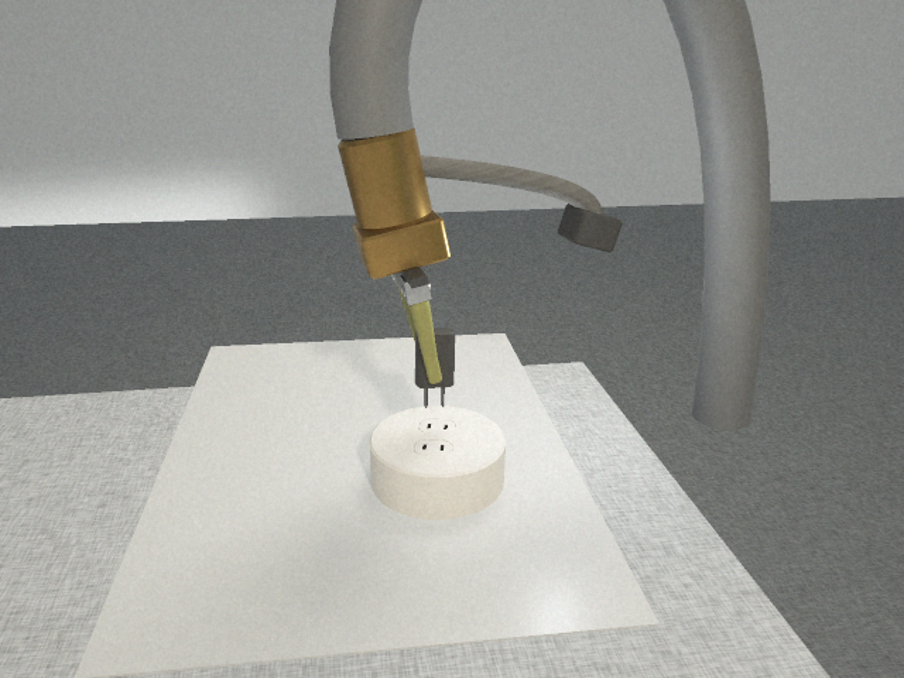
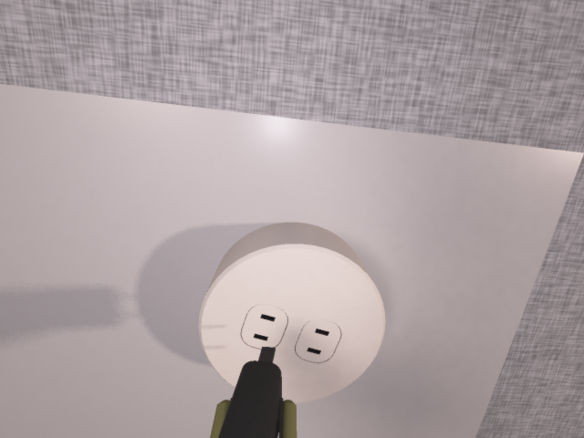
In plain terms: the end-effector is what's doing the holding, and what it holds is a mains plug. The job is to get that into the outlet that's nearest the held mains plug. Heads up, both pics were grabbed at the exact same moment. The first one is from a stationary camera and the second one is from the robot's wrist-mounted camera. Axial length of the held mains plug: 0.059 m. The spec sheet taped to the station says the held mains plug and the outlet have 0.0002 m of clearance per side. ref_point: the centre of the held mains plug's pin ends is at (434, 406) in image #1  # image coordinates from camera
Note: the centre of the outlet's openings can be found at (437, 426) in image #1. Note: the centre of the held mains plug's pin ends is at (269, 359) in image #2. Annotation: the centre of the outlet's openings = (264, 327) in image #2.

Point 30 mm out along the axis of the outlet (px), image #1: (437, 391)
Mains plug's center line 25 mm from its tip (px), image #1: (434, 374)
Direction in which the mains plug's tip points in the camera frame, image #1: [-0.02, 0.97, 0.24]
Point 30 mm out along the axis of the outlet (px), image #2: (260, 372)
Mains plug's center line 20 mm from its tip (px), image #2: (261, 393)
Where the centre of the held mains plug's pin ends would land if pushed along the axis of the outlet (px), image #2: (270, 332)
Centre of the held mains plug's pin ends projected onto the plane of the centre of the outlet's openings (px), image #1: (434, 428)

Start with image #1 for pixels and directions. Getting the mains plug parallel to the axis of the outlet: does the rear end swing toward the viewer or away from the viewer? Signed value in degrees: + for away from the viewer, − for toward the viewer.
-7.9

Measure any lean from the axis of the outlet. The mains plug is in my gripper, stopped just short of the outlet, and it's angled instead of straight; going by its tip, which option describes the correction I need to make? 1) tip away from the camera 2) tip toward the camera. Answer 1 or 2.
1

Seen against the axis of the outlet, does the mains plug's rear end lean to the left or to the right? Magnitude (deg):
1.0° right

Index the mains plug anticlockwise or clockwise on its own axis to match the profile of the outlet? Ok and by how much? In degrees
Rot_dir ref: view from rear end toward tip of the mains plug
18.8° clockwise

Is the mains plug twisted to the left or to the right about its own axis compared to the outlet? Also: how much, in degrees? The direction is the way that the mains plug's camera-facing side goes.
18.8° right

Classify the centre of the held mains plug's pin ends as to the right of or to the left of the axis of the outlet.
Left

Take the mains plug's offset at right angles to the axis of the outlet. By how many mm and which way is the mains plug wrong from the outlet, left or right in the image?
3 mm left

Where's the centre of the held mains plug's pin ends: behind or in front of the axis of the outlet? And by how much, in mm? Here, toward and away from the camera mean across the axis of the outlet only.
4 mm in front

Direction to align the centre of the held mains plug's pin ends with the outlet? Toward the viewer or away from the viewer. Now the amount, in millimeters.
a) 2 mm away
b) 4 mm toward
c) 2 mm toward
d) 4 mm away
d
